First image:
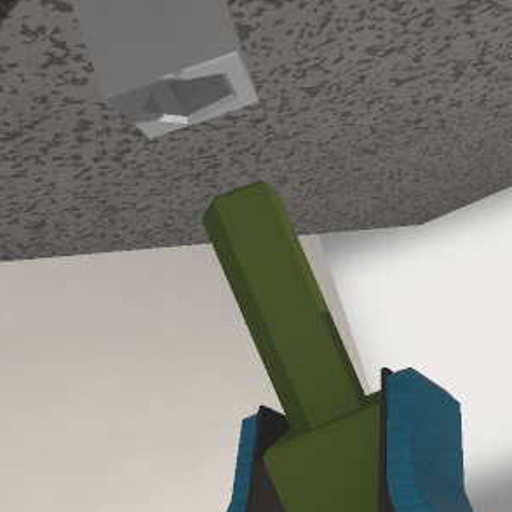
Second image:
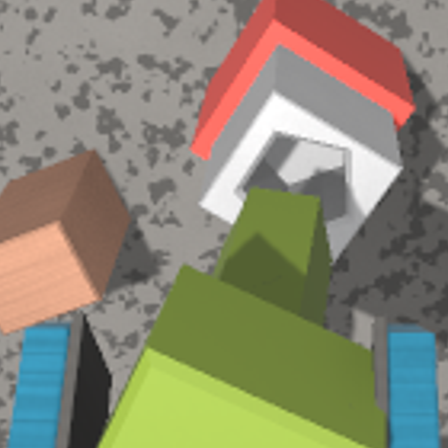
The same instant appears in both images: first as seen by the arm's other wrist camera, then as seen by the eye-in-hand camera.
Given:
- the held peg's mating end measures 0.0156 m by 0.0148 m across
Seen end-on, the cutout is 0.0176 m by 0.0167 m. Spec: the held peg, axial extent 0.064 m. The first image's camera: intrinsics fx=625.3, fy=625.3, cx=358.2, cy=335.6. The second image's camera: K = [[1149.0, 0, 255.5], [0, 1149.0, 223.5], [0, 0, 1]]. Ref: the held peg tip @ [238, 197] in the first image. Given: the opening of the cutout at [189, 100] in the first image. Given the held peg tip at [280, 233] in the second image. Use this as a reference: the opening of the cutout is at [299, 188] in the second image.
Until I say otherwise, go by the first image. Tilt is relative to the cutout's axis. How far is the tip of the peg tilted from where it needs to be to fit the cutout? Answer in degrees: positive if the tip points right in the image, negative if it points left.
-5°

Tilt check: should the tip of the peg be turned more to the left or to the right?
right

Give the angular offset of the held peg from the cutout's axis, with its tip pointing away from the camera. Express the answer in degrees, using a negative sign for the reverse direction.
1

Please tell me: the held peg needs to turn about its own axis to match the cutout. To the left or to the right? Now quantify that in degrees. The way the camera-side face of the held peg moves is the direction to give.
right, 8°
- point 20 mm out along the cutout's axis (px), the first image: [224, 202]
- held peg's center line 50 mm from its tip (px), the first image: [343, 443]
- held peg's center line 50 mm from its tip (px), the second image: [233, 420]
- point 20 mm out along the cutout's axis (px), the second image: [297, 242]
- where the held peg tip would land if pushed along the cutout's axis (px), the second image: [283, 179]
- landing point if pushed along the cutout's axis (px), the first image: [203, 95]

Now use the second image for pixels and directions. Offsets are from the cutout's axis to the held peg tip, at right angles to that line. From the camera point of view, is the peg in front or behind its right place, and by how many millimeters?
In front, 1.3 mm
